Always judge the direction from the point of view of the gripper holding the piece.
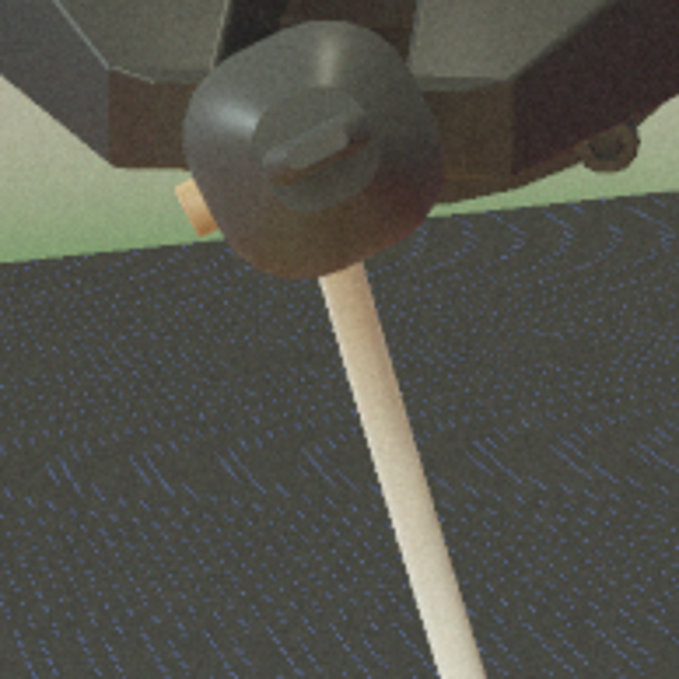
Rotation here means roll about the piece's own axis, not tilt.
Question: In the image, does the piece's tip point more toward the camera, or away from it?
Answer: toward
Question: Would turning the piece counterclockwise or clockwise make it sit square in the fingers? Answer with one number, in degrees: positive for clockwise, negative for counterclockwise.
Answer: -28
